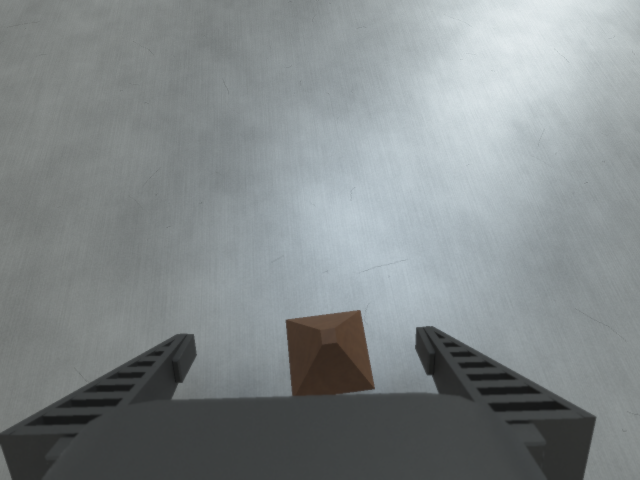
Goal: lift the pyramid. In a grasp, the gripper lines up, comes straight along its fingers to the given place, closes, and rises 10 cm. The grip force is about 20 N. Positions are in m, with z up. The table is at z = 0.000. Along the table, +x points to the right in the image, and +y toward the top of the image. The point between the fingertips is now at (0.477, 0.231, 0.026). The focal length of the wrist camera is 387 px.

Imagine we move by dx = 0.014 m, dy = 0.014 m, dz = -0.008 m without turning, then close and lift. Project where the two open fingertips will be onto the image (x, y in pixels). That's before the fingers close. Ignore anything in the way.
(241, 312) and (441, 306)

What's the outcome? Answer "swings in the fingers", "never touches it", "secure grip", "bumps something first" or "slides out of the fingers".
slides out of the fingers

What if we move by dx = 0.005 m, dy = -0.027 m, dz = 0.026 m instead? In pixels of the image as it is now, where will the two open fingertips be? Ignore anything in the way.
(172, 422) and (466, 414)
